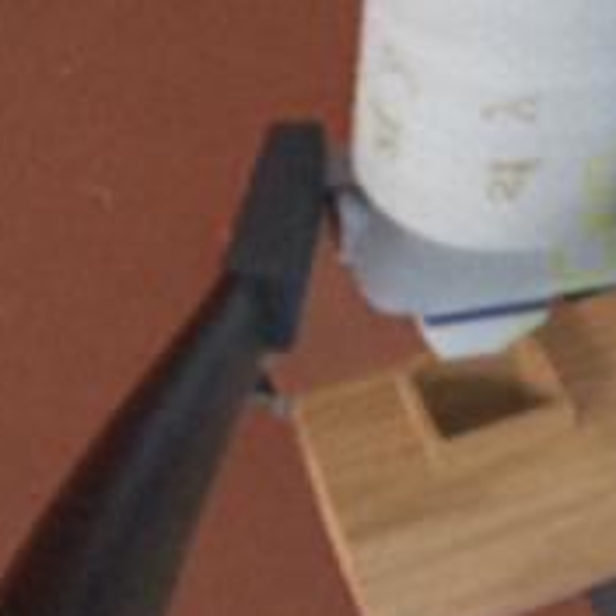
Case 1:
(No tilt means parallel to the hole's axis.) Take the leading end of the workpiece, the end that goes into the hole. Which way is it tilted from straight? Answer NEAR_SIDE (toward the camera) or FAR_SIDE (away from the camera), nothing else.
NEAR_SIDE
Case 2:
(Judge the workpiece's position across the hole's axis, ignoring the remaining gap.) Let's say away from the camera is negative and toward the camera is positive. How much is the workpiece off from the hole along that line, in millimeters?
+5.4 mm
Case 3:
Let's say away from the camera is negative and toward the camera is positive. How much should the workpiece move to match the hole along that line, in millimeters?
-5.4 mm
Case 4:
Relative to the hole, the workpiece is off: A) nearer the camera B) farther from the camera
A
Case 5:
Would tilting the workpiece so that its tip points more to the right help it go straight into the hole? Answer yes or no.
yes
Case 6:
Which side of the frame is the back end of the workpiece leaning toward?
Right
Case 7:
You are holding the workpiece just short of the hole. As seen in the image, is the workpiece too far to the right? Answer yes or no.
No
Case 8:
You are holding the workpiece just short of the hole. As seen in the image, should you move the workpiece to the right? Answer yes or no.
Yes
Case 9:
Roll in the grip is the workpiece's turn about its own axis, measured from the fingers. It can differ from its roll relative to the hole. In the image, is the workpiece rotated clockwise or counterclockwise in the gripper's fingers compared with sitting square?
counterclockwise
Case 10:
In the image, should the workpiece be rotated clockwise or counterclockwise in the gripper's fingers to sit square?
clockwise
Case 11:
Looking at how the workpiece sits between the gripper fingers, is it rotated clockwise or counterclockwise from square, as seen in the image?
Counterclockwise
